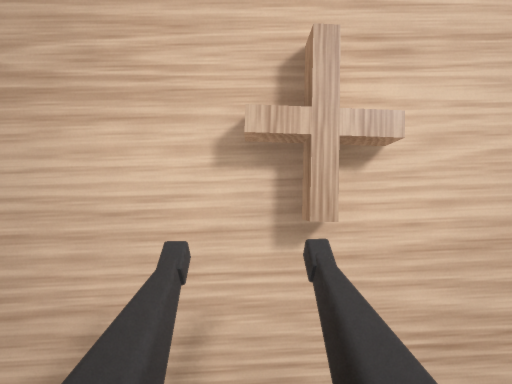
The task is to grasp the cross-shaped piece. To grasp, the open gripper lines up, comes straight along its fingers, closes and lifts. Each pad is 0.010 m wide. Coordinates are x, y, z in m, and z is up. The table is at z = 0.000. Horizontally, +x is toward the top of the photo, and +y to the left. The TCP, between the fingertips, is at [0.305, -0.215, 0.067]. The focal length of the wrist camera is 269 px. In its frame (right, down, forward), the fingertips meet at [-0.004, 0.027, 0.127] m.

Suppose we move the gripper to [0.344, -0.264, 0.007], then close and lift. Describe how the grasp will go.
It's held firmly, and lifts cleanly.
